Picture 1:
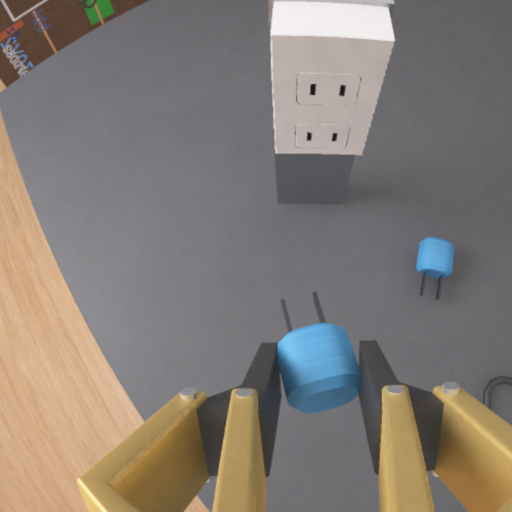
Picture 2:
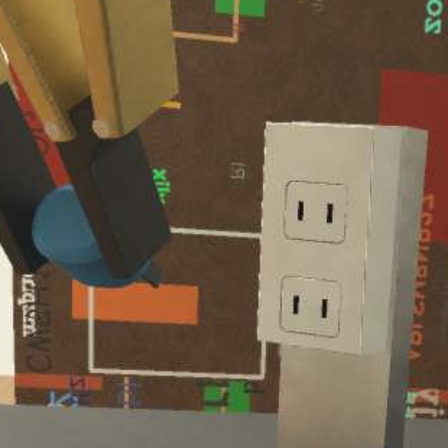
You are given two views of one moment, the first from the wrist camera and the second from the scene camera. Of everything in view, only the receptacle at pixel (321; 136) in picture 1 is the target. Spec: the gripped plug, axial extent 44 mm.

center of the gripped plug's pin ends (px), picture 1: (299, 299)
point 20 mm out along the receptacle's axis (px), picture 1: (322, 170)
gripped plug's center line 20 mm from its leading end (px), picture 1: (311, 341)
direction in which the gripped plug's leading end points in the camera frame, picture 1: [-0.26, -0.76, 0.60]
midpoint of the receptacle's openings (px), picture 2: (310, 306)
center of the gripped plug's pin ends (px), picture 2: (139, 277)
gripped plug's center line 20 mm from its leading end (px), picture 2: (111, 253)
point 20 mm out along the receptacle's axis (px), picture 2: (282, 310)
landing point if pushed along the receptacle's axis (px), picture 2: (285, 269)
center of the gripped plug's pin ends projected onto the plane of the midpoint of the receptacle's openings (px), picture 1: (299, 120)

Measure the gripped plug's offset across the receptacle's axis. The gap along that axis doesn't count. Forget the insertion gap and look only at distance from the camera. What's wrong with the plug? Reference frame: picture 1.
Too close to the camera.

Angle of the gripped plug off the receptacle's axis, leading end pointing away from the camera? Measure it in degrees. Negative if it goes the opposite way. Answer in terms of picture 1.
24

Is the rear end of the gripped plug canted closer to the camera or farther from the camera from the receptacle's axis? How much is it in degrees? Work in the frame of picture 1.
24° closer

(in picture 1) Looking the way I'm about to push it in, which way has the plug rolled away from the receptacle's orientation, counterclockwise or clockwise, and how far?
Counterclockwise, 4°.

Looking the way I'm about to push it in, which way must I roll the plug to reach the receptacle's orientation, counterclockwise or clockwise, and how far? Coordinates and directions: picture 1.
Clockwise, 4°.

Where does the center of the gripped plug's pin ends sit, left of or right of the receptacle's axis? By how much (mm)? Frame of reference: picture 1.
11.0 mm left

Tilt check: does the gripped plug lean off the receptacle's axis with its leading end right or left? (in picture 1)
left

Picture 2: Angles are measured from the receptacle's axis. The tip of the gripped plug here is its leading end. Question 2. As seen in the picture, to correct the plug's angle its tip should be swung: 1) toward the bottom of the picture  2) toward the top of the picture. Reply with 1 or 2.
2

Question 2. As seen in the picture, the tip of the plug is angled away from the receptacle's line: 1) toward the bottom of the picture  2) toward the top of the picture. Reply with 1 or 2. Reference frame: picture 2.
1
